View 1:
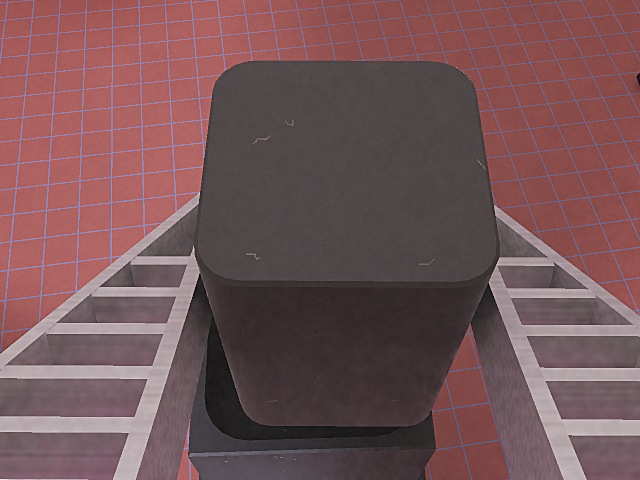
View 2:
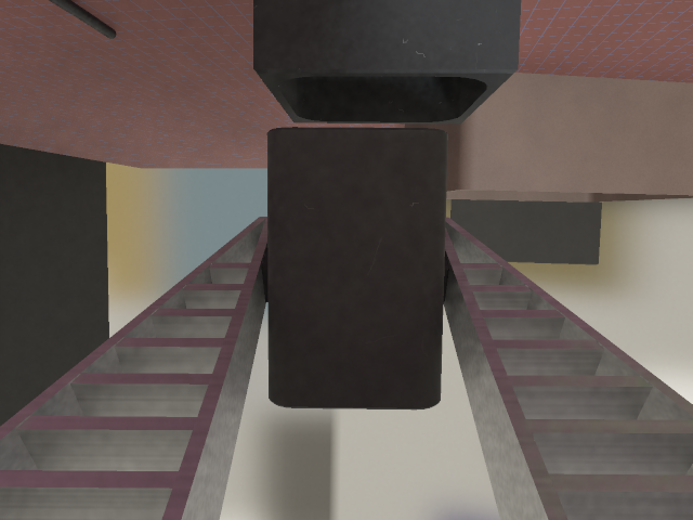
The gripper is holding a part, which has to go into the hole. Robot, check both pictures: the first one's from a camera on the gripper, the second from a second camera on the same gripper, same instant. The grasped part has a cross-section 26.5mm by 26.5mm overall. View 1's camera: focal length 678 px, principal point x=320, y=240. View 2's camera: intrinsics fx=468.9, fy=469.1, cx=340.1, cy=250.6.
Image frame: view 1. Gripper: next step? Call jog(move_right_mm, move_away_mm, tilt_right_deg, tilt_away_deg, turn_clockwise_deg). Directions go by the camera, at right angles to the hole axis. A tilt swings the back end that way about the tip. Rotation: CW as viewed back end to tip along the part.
jog(-4.0, 2.6, 0, -1, -2)
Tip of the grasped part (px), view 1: x=336, y=335
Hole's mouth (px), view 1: x=309, y=336
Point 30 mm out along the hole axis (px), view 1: x=308, y=234
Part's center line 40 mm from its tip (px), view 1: x=345, y=160
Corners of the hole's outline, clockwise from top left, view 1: x=212, y=251, x=400, y=246, x=421, y=434, x=202, y=441
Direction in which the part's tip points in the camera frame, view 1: [0.00, 0.53, 0.85]
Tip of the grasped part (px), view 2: x=355, y=141
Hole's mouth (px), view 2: x=379, y=103
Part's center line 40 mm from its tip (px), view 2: x=353, y=376
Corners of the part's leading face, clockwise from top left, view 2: x=262, y=126, x=454, y=127, x=422, y=151, x=286, y=150
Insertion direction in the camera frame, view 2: [0.02, -1.00, -0.07]
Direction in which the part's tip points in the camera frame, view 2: [0.01, -1.00, -0.09]
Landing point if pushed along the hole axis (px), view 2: x=356, y=99
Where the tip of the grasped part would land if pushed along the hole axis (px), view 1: x=335, y=352
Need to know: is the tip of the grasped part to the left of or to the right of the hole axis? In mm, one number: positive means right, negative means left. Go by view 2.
-4
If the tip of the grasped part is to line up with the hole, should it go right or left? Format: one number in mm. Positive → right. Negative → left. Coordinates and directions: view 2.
4
